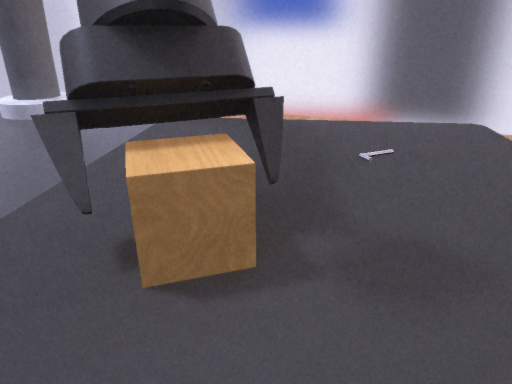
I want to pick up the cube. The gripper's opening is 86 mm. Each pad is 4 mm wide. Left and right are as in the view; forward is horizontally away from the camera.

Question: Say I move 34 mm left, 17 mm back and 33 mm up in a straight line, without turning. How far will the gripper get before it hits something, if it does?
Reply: About 24 mm
